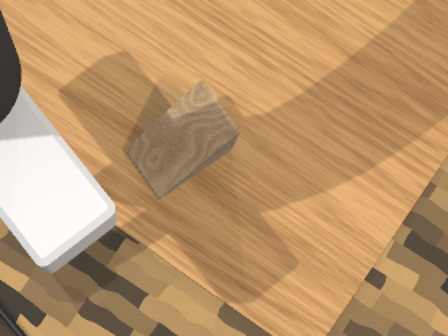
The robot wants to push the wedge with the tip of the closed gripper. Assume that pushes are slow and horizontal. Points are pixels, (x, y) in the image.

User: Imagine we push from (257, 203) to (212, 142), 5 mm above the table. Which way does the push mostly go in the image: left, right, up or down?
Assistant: up

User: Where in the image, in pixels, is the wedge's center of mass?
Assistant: (190, 136)

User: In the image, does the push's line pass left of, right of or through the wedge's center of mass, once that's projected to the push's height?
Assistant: Right of it

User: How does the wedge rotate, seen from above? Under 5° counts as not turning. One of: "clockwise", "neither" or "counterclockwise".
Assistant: counterclockwise
